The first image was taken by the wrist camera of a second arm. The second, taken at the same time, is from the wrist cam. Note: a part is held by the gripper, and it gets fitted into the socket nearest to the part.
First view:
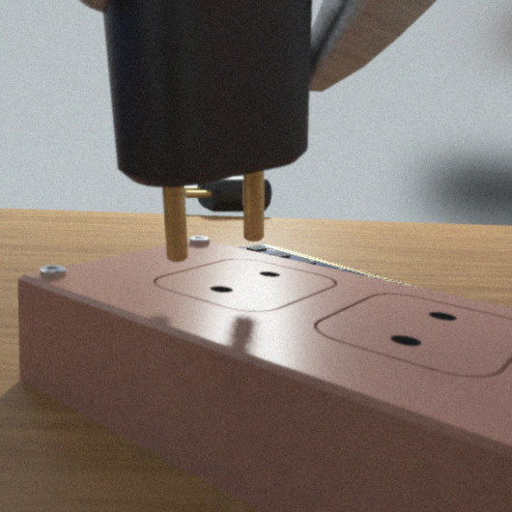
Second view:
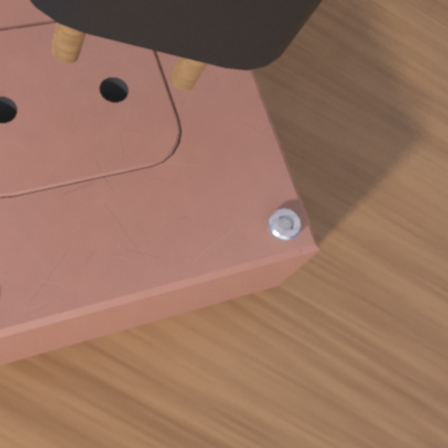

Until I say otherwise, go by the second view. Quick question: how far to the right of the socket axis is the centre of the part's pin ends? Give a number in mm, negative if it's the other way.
10
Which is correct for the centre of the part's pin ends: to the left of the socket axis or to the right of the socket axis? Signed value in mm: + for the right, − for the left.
10
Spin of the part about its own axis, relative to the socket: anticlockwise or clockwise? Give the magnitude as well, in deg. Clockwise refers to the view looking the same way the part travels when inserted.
20° clockwise
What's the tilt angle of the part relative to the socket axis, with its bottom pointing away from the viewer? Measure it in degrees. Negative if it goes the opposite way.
-3
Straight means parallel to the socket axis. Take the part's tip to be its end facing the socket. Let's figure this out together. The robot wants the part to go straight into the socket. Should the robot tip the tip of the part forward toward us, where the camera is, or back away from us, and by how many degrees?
Back away from us, 3 degrees.
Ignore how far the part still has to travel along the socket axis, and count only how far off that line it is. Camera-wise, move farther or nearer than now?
Nearer
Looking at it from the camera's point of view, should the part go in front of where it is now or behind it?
front
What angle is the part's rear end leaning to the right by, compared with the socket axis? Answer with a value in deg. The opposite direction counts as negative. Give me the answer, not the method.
9
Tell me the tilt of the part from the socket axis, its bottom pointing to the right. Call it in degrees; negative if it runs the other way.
-9
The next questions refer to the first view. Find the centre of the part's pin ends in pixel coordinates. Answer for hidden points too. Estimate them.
[216, 248]
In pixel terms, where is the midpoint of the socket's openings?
[246, 281]
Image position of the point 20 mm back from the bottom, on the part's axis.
[213, 153]
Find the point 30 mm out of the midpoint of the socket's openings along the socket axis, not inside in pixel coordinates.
[258, 144]
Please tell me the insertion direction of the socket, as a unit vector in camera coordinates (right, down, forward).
[-0.04, 0.96, 0.27]
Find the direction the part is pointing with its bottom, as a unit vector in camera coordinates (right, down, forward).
[0.07, 0.92, 0.39]
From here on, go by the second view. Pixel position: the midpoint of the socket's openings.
[59, 99]
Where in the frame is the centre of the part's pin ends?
[125, 67]
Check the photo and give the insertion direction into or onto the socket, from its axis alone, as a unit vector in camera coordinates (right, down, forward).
[-0.21, 0.29, 0.94]
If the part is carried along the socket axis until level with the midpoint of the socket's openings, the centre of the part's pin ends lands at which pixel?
[121, 96]
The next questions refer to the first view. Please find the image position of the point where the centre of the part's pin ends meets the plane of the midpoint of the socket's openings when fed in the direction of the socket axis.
[213, 288]
